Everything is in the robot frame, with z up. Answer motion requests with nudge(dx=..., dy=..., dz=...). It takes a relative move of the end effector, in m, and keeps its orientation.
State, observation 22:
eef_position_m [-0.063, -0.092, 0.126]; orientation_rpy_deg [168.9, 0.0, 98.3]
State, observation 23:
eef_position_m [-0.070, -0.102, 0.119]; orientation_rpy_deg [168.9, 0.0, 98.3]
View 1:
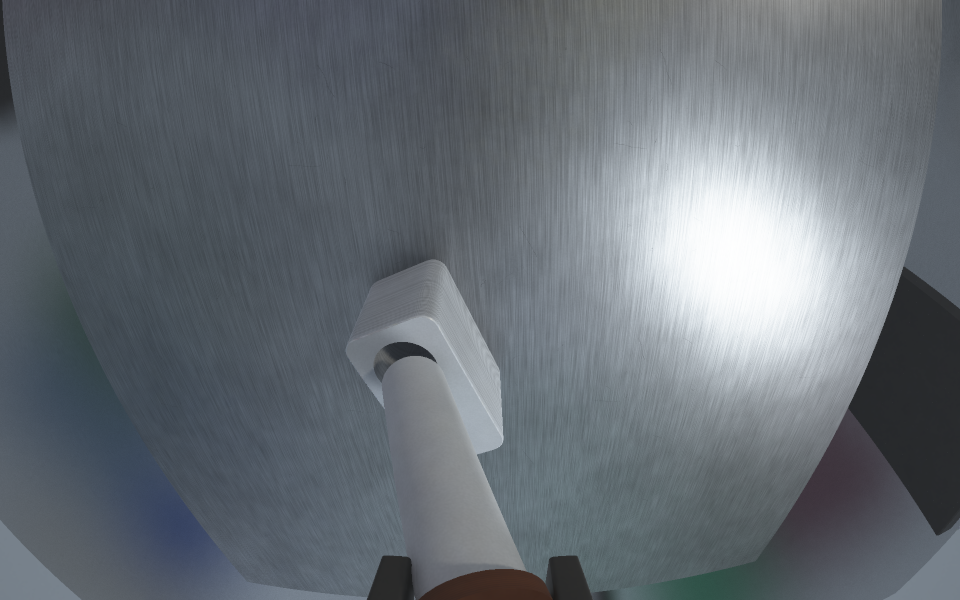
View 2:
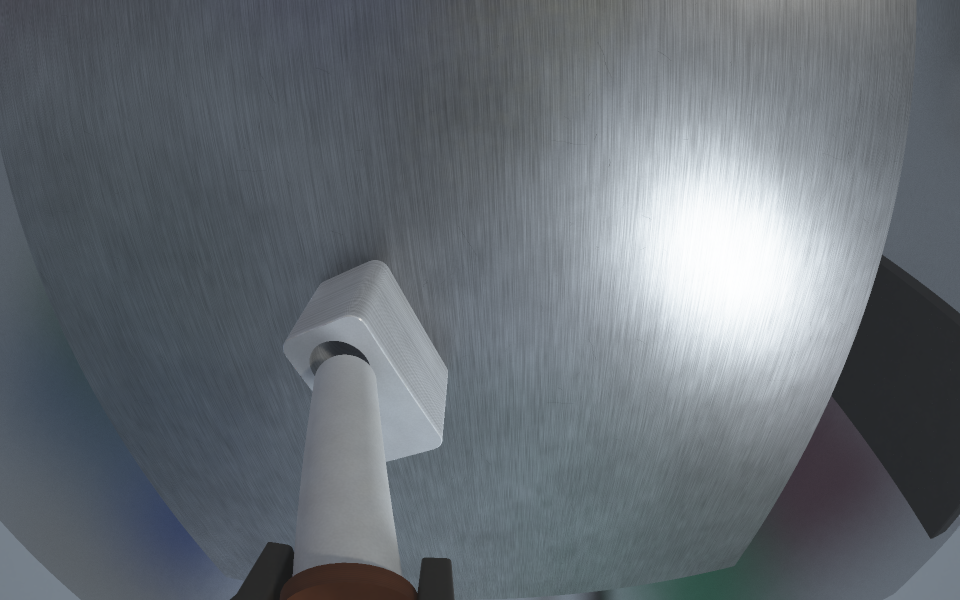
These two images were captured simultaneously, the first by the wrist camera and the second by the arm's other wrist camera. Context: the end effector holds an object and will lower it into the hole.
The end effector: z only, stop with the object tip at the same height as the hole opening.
nudge(dx=0.000, dy=0.000, dz=-0.008)
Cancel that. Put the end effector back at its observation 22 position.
nudge(dx=0.007, dy=0.010, dz=0.007)
